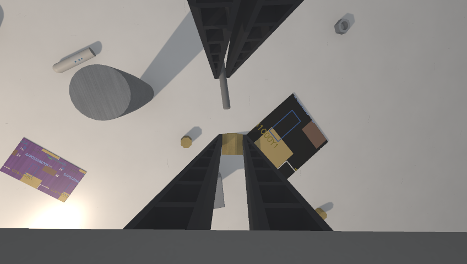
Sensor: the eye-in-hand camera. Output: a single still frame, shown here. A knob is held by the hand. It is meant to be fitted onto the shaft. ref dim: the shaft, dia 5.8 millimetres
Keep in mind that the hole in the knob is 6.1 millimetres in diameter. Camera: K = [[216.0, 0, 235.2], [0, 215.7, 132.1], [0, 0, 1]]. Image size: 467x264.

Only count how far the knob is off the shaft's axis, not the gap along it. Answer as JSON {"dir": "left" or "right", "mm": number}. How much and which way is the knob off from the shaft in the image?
{"dir": "right", "mm": 1.7}
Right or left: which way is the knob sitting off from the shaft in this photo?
right
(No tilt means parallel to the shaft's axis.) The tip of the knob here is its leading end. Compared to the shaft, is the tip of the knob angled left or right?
Right.
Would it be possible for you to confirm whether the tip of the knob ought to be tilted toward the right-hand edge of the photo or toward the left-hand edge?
It ought to be tilted toward the left-hand edge.
